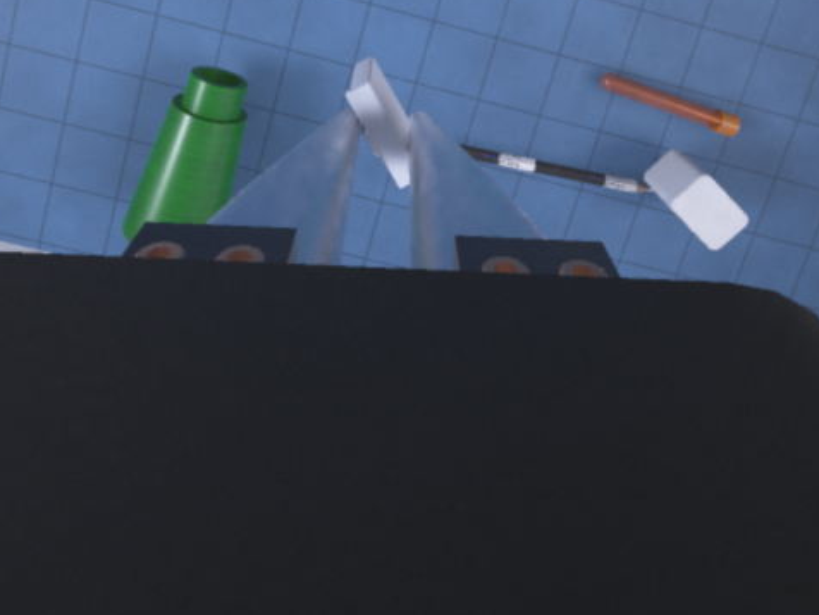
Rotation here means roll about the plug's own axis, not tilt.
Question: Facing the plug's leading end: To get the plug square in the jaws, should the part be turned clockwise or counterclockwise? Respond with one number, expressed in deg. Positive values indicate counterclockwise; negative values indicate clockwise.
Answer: 31.3
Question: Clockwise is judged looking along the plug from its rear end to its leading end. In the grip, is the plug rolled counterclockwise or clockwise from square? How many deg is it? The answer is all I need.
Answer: counterclockwise, 31.3 degrees
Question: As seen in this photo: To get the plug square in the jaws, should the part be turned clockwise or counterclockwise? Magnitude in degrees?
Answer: clockwise, 31.3 degrees
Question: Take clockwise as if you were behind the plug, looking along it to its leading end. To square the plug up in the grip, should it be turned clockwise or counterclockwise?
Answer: clockwise
